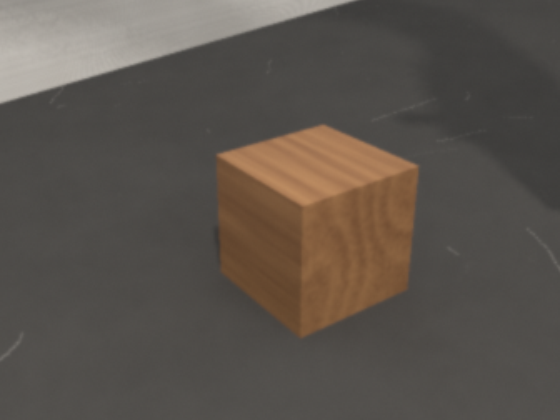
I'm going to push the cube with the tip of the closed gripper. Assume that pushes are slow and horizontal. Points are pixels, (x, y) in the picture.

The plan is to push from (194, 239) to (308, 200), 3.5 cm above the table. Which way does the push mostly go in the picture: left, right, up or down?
right

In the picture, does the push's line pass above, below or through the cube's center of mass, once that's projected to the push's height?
Through it

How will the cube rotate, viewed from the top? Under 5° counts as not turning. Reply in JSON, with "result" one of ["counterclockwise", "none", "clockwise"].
{"result": "none"}
